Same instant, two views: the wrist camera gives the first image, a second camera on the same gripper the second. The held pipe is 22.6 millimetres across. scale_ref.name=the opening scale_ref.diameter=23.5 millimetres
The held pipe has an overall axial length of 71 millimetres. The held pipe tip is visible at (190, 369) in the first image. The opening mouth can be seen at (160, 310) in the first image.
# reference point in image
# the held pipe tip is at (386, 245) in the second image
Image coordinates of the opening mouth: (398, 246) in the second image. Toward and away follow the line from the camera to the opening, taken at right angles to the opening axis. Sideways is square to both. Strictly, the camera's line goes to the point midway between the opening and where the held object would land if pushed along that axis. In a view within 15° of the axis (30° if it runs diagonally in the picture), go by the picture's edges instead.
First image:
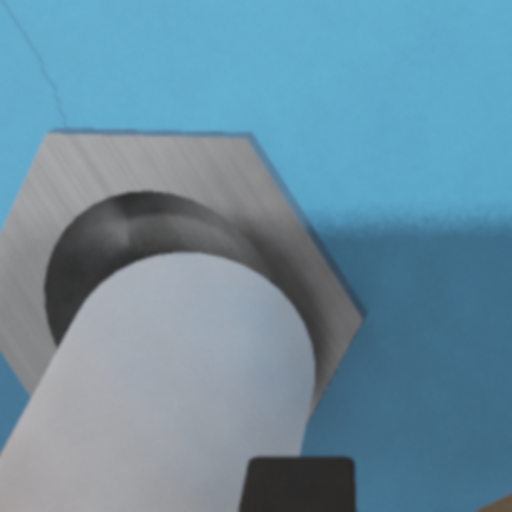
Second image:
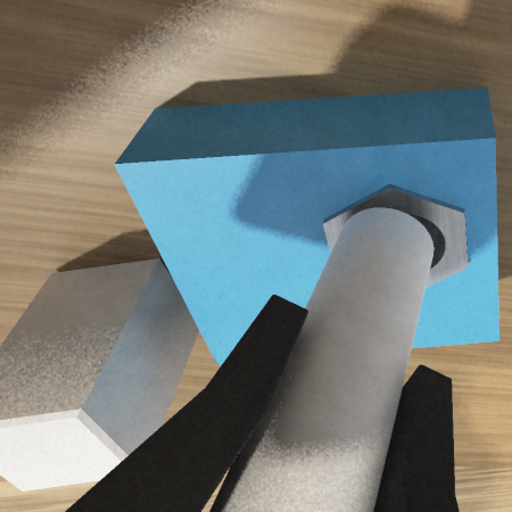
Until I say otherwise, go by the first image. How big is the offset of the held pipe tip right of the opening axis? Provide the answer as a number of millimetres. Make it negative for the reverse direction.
5.6

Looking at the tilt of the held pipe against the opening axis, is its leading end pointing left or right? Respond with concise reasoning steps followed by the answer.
Leading end at (190, 369)
10 mm back along its center line: (166, 432)
If it were straight, that would be at (144, 429)
The difference has a component of 19.5 px right
At about 11.94 px/mm, that's 19.5 / 11.94 = 1.6 mm
Its rear end leans asin(1.6 / 10) = 9° that way, so its leading end points left
So: left
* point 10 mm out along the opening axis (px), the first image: (113, 363)
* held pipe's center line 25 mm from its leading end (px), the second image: (357, 331)
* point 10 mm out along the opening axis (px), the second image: (396, 279)
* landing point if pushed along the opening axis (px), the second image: (388, 232)
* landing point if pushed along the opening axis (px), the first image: (207, 347)
